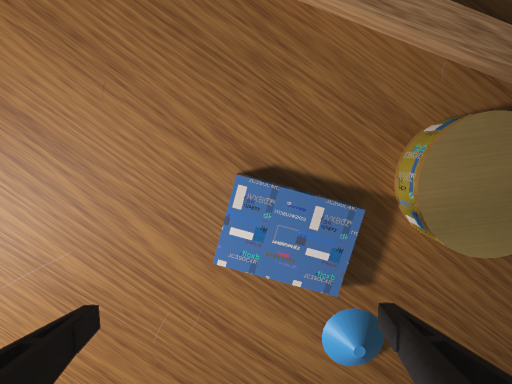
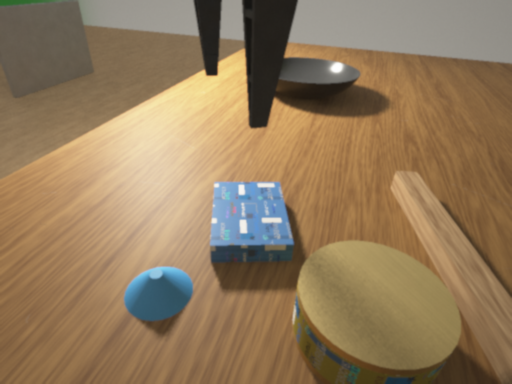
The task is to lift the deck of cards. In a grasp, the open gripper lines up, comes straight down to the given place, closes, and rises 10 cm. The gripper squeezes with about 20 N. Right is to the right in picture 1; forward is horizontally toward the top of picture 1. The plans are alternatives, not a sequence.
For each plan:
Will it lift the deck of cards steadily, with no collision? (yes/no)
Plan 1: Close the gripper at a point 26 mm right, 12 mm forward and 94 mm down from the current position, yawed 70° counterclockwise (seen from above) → yes
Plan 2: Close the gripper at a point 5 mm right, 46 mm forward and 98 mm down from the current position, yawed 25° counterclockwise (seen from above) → no
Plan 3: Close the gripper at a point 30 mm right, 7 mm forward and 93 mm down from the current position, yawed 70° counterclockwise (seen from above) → yes
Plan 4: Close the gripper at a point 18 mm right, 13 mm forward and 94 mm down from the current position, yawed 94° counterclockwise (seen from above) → yes
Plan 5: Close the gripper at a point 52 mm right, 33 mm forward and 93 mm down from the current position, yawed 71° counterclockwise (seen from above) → no
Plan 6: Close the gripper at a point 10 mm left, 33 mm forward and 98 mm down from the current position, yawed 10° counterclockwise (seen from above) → no
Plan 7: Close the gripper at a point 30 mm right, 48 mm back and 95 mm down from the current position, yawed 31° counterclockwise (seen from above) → no
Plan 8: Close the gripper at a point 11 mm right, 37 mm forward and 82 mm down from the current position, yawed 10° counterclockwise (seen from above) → no
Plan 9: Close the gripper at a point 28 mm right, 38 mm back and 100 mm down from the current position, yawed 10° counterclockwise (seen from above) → no
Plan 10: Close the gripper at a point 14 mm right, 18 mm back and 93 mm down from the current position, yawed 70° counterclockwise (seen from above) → no
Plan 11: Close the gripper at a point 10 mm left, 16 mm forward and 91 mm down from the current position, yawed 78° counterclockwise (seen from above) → yes
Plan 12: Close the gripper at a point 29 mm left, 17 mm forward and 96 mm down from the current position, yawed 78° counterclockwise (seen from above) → no
